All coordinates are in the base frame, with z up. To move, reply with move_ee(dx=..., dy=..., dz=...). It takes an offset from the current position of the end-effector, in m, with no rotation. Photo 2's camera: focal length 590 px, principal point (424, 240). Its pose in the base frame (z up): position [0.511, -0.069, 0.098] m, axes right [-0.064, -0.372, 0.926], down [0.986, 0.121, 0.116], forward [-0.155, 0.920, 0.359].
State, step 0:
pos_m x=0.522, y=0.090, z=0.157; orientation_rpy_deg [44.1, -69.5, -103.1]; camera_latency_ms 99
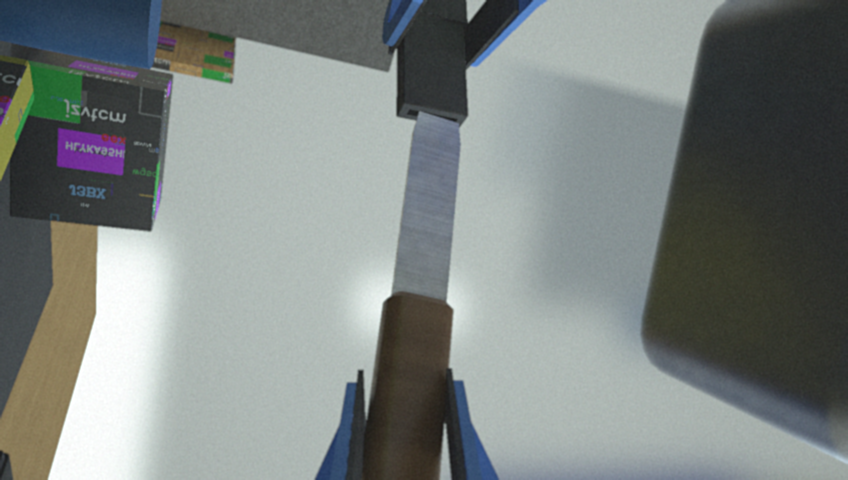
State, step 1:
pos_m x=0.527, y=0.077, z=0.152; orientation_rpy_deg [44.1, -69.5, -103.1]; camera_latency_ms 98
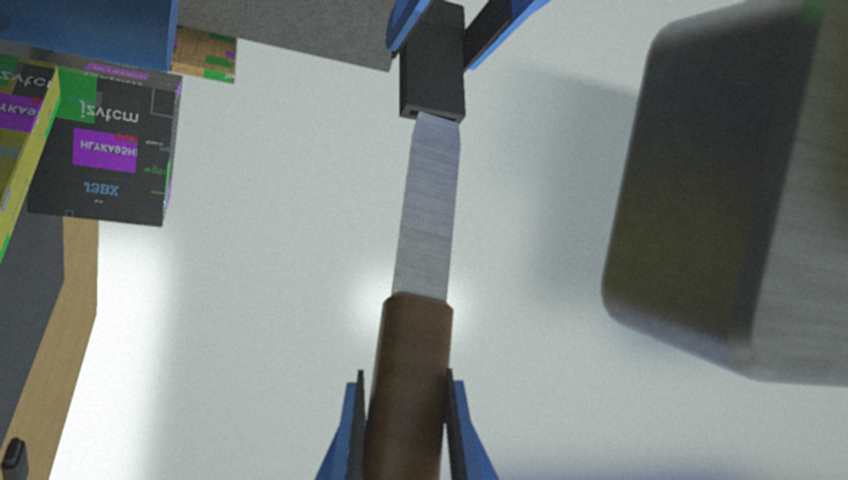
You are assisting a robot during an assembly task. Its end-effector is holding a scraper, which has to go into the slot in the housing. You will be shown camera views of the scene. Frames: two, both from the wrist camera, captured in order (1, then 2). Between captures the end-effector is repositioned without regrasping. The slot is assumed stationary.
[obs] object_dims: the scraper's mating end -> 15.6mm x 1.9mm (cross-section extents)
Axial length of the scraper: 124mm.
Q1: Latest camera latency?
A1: 98 ms
